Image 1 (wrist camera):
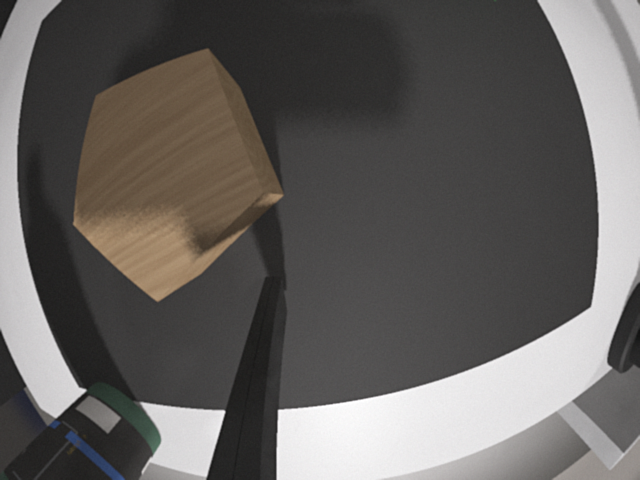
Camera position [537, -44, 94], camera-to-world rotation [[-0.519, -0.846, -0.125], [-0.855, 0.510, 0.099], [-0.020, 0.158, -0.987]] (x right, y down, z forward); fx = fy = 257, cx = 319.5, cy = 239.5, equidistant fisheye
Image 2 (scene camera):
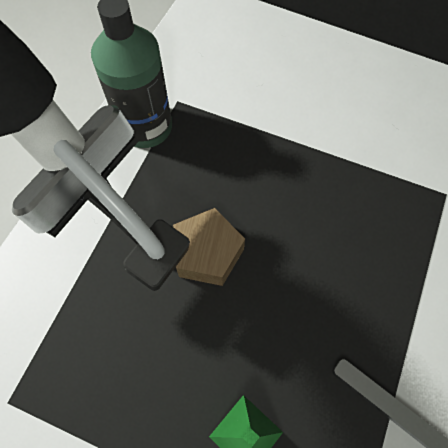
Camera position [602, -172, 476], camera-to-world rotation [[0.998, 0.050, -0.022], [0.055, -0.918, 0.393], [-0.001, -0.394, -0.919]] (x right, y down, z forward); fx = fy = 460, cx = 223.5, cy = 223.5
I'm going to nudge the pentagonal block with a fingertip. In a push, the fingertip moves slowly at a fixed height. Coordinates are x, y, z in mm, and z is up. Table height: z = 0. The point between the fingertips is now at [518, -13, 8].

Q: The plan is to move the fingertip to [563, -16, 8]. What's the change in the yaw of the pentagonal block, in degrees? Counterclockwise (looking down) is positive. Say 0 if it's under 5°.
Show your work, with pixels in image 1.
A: The push goes from [277, 291] to [217, 178].
In image 1, it goes mostly up.
The center of mass is at [167, 172]. Projected to the push's height, it's at [179, 174].
The push's line passes right of the center of mass.
Pushing up, right of the center of mass, turns it counterclockwise.
Answer: 20

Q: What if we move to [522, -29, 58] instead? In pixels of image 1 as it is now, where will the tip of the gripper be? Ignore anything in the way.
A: [289, 328]

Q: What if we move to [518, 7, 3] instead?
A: [239, 309]
